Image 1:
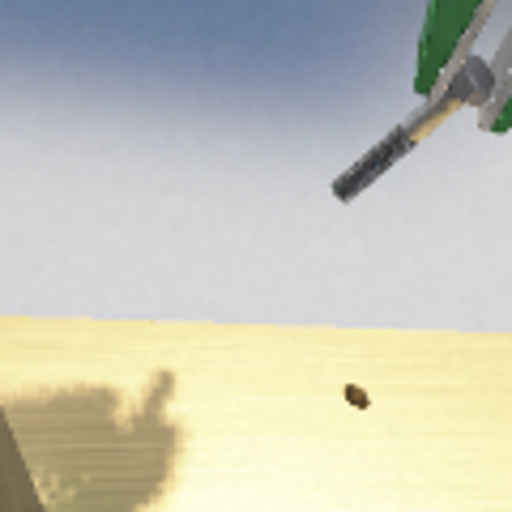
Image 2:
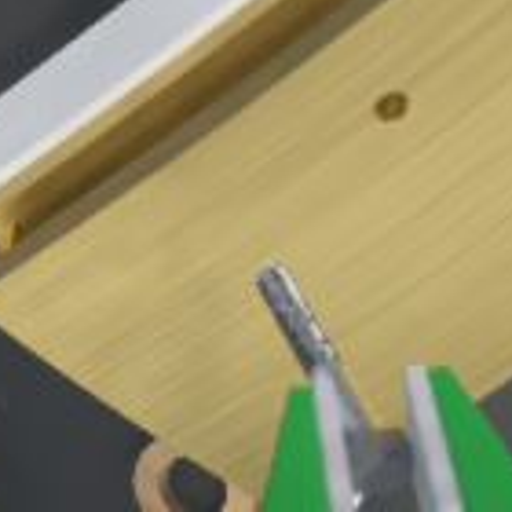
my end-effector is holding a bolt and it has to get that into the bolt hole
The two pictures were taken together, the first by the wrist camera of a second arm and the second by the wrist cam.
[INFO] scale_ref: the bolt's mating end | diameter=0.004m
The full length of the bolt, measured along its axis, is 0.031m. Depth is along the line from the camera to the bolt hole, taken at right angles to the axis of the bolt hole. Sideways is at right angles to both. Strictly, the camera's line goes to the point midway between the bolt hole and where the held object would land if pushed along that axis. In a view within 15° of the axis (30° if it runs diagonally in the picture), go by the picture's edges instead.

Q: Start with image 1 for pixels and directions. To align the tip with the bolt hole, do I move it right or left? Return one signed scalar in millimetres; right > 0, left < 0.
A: +21

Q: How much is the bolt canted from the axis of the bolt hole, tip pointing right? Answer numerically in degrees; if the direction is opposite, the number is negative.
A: -11

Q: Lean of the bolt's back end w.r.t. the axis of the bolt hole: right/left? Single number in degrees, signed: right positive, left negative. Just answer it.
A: +11
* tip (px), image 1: (341, 192)
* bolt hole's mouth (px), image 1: (356, 396)
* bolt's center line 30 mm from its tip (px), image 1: (477, 74)
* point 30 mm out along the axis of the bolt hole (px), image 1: (452, 277)
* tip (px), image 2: (271, 276)
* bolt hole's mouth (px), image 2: (392, 108)
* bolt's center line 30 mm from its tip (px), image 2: (384, 471)
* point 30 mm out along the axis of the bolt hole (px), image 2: (456, 242)
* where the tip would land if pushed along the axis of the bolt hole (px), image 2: (234, 122)
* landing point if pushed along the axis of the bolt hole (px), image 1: (244, 328)

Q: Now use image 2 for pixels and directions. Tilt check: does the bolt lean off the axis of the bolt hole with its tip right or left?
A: left

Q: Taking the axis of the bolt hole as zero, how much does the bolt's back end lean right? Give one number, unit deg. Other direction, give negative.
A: +10
